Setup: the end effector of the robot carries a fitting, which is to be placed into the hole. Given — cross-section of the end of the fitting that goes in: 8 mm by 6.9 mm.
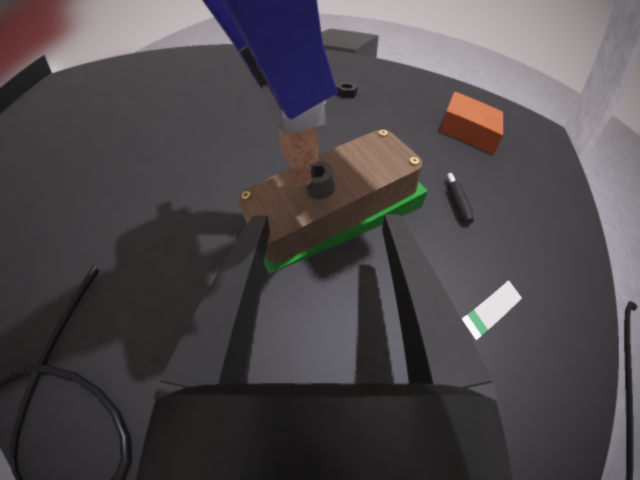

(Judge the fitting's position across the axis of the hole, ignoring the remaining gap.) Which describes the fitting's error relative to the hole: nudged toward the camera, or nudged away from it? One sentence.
It's nudged toward the camera.

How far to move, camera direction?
5.6 mm away from the camera.

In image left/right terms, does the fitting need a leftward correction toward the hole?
No

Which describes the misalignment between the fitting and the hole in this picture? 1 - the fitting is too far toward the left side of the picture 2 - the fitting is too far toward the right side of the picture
1

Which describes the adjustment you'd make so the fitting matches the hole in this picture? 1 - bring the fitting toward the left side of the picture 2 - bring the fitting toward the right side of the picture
2

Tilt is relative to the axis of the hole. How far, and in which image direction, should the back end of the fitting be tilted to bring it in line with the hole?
6° to the left

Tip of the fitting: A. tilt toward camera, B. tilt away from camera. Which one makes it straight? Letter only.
B

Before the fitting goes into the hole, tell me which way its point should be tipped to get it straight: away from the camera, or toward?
Away

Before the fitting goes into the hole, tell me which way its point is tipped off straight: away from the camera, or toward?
Toward
